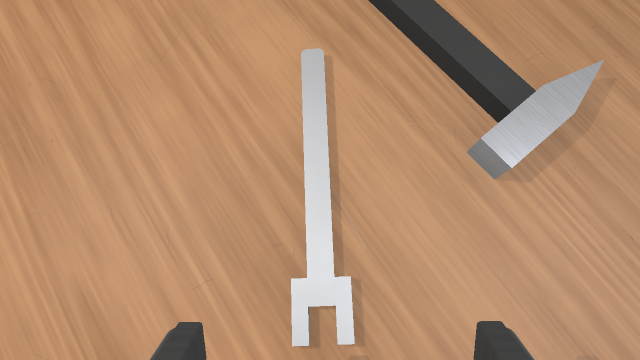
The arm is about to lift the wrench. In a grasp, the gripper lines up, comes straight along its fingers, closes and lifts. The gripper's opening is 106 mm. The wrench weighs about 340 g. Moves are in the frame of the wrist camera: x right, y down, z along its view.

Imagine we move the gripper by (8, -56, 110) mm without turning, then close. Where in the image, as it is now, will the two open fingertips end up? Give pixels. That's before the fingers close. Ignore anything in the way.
(265, 191) and (418, 188)

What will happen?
It's held firmly, and lifts cleanly.

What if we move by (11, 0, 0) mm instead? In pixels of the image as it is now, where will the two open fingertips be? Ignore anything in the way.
(233, 339) and (503, 339)

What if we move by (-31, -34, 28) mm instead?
(157, 242) and (381, 240)

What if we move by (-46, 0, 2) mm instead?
(93, 338) and (355, 338)
